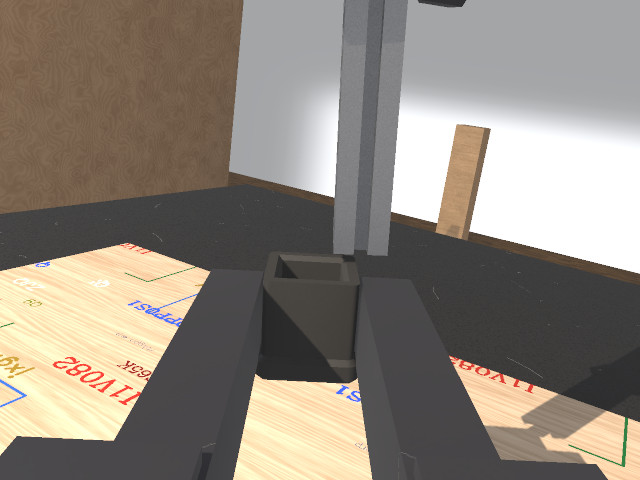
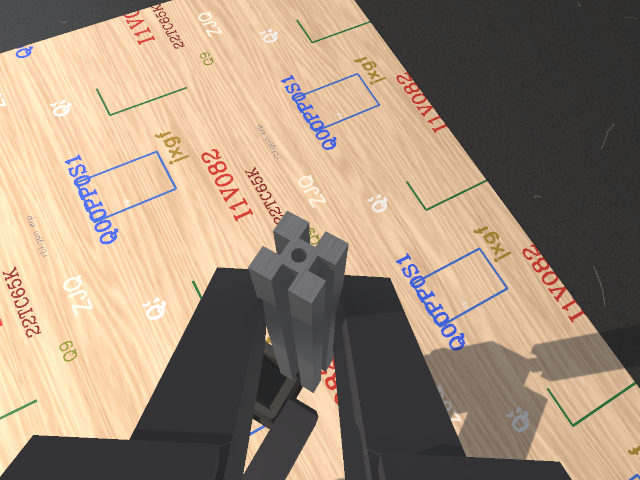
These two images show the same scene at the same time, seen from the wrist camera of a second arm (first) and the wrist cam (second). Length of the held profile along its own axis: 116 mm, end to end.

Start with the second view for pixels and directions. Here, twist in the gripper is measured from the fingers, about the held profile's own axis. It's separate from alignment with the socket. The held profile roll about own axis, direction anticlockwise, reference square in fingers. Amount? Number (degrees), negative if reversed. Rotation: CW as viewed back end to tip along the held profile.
-28.0
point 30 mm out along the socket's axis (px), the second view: (259, 358)
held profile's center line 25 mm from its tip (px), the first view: (364, 160)
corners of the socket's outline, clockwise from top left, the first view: (283, 256), (341, 259), (344, 279), (279, 276)
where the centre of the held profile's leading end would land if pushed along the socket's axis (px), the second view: (306, 368)
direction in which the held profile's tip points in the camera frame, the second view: [0.00, 0.40, 0.92]
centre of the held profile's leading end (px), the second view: (306, 366)
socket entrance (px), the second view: (263, 376)
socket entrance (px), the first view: (312, 267)
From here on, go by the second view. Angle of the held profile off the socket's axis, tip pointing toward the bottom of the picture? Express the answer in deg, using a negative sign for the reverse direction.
-1.2
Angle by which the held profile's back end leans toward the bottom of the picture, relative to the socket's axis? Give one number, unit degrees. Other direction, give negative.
1.2
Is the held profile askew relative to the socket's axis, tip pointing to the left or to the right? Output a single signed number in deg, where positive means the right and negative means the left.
2.2
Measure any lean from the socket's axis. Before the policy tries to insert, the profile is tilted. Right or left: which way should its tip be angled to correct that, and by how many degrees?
Left, 2.2 degrees
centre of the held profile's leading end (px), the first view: (358, 246)
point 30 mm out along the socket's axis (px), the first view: (318, 157)
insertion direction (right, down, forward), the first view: [-0.06, 0.96, 0.28]
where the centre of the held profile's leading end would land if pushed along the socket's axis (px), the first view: (358, 256)
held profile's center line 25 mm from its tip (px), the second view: (305, 352)
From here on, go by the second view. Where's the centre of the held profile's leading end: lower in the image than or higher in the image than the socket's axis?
higher
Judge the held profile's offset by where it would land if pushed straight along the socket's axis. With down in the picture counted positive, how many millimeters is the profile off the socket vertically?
-3.2 mm
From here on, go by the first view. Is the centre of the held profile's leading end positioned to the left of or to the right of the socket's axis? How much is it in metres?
0.0128 m right
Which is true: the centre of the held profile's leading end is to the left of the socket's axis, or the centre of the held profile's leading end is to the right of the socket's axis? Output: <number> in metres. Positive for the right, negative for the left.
0.0128
